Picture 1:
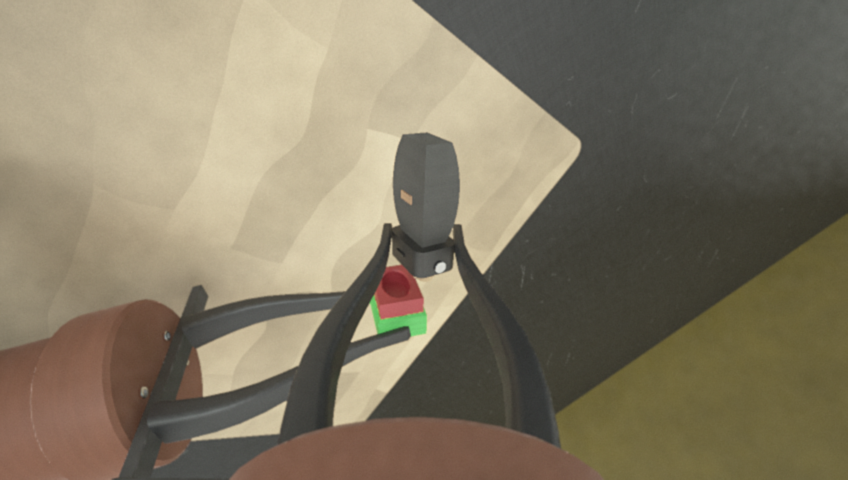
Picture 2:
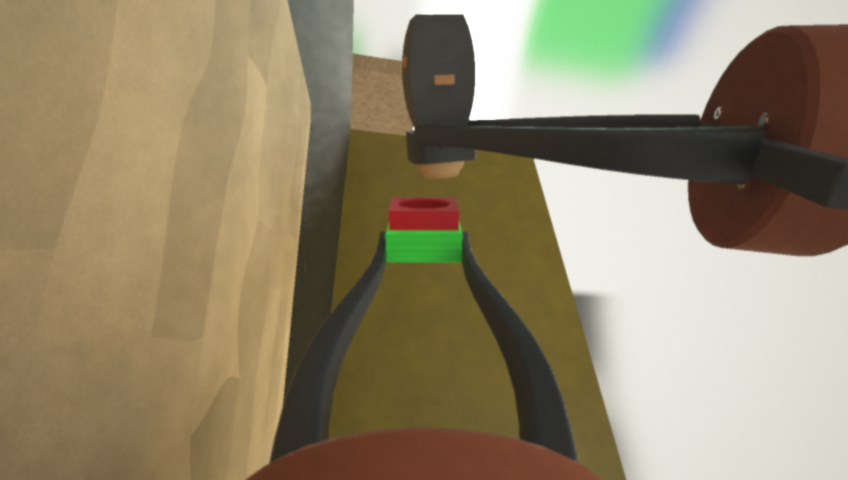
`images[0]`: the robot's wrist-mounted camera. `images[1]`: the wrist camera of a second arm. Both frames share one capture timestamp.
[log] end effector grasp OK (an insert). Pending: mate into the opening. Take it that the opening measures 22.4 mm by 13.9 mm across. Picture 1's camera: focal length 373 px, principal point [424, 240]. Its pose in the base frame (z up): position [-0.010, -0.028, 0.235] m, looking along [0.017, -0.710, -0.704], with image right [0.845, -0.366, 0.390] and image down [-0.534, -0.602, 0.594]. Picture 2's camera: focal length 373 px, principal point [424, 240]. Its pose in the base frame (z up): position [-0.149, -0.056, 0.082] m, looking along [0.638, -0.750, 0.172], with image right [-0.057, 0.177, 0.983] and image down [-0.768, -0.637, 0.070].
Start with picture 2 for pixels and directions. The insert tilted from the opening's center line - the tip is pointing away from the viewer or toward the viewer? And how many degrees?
2 degrees toward

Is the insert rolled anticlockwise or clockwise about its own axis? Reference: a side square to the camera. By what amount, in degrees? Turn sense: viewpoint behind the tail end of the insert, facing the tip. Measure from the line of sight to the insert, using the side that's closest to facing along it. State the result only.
16 degrees anticlockwise

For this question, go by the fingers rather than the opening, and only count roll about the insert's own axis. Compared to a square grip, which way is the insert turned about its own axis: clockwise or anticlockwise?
Anticlockwise

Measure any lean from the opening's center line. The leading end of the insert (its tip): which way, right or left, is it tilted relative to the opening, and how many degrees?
Right, 3°

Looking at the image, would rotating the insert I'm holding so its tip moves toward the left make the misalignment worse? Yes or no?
No

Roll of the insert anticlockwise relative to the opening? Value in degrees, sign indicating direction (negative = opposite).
14

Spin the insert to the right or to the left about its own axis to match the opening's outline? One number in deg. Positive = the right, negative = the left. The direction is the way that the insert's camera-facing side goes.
-14

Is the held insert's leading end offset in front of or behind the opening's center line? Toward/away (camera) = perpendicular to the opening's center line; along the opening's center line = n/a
Behind

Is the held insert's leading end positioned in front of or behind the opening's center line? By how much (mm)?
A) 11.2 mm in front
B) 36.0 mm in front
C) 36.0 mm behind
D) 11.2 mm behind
D

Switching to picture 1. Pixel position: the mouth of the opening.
[395, 282]

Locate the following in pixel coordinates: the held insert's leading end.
[421, 273]

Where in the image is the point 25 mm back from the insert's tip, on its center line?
[423, 227]

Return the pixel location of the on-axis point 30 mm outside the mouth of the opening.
[394, 231]

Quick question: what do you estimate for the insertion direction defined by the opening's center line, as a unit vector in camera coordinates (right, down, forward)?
[-0.02, 0.85, 0.52]

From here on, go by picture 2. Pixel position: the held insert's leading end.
[441, 176]

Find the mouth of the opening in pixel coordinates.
[423, 203]

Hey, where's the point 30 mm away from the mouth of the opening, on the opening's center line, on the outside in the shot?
[423, 134]

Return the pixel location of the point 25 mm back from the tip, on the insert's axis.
[439, 120]

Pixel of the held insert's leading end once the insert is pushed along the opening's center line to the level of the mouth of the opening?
[441, 196]

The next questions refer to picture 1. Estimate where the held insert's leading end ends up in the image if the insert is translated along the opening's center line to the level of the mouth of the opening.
[420, 289]

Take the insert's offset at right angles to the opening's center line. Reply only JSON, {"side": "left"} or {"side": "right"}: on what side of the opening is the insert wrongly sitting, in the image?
{"side": "right"}
